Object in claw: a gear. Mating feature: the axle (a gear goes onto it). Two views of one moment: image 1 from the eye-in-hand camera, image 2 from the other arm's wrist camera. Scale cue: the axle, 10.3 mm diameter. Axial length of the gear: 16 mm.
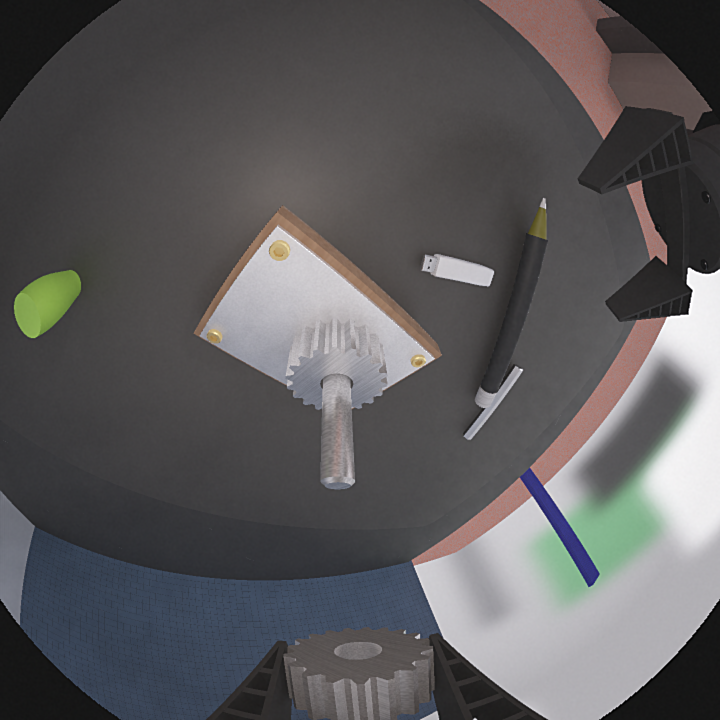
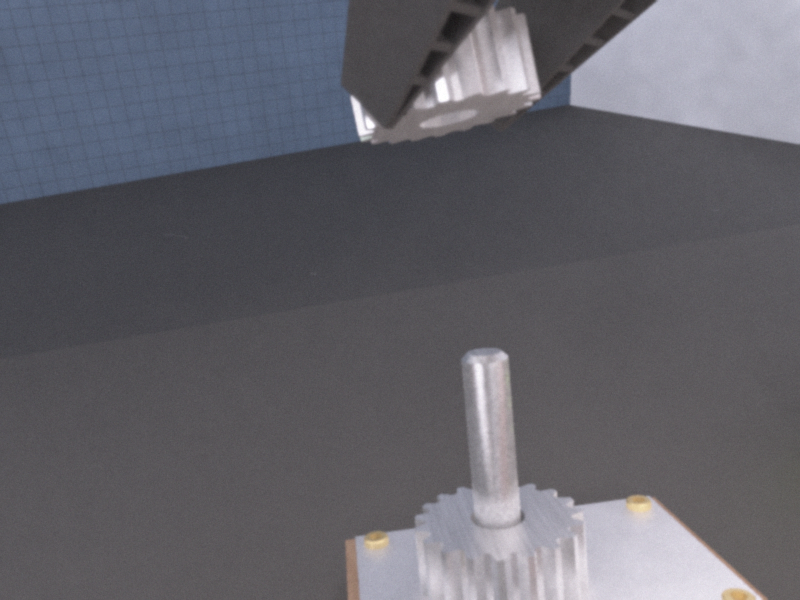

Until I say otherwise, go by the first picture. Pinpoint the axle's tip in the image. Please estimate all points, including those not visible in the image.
[337, 485]

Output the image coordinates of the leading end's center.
[358, 650]

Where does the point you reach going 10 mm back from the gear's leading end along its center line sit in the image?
[360, 676]

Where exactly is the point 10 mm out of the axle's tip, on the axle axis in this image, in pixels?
[338, 518]

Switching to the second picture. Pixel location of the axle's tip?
[484, 352]

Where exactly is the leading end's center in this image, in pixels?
[449, 119]

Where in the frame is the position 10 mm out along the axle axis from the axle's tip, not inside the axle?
[480, 307]

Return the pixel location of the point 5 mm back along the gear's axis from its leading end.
[444, 95]

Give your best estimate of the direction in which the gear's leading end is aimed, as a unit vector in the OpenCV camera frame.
[0.21, 0.98, 0.06]

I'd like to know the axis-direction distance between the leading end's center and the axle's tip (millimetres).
50.4

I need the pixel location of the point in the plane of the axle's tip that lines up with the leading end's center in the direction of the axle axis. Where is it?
[469, 354]

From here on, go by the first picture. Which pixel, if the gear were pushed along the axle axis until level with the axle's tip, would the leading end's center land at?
[348, 487]

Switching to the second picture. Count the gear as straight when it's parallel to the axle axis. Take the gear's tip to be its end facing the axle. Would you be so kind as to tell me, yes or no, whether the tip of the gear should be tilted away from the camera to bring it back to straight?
Yes

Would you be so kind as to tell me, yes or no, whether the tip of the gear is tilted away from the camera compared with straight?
No

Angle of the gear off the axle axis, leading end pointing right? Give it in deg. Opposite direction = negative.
7

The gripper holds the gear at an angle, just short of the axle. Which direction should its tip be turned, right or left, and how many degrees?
Left, 7 degrees

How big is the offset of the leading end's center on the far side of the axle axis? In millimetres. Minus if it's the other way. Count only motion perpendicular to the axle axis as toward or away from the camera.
-1.7

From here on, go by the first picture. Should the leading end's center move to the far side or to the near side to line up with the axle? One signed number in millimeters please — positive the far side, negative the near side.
-1.7

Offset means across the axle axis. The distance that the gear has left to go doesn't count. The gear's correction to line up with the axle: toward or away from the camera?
Toward

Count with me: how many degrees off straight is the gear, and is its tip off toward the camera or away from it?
8 degrees, toward the camera.

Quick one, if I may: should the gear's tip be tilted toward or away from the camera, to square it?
Away

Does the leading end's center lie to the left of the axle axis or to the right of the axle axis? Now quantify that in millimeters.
3.3 mm right
